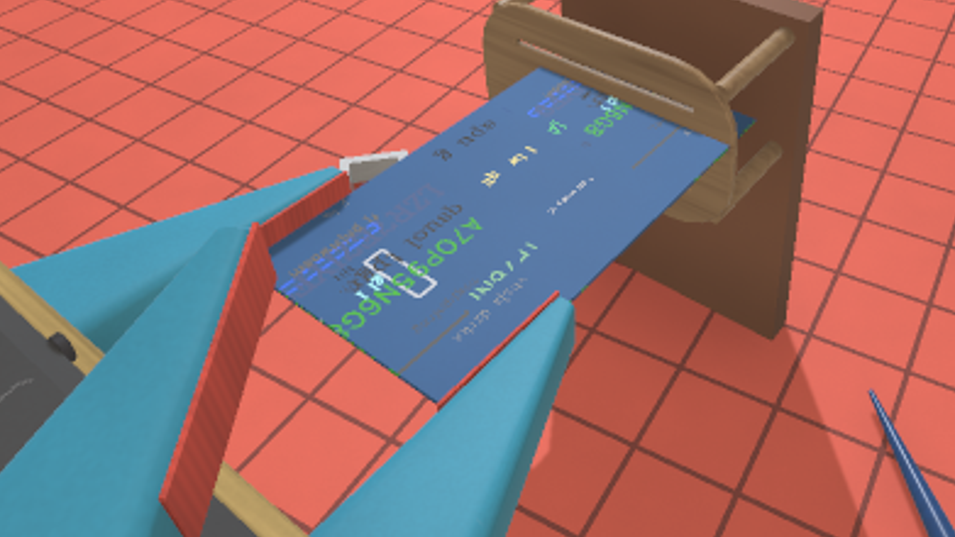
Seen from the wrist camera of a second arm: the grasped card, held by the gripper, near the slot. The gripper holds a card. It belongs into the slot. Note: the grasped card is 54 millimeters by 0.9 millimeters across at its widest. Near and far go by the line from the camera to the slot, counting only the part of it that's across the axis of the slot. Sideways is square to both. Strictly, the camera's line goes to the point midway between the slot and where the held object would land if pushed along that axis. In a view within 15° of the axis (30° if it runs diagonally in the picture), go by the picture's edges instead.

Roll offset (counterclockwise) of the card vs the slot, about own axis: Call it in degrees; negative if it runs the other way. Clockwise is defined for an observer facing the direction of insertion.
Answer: -1

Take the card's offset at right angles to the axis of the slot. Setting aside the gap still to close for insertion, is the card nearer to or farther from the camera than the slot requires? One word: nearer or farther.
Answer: nearer

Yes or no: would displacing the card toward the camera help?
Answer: No

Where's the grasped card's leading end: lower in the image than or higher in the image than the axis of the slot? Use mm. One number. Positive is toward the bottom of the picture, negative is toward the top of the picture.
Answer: 10.3

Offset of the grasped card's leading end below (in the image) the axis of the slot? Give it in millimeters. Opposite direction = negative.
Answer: 10.3

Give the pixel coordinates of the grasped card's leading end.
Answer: (629, 104)

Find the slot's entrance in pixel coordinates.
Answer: (598, 74)

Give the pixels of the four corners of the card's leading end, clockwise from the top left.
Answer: (545, 67), (724, 143), (724, 146), (545, 70)

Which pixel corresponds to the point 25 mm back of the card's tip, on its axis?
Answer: (562, 157)

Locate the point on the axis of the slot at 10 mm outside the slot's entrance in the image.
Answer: (573, 93)

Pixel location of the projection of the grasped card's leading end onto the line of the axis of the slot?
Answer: (582, 86)

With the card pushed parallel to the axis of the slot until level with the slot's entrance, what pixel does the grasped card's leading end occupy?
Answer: (644, 92)
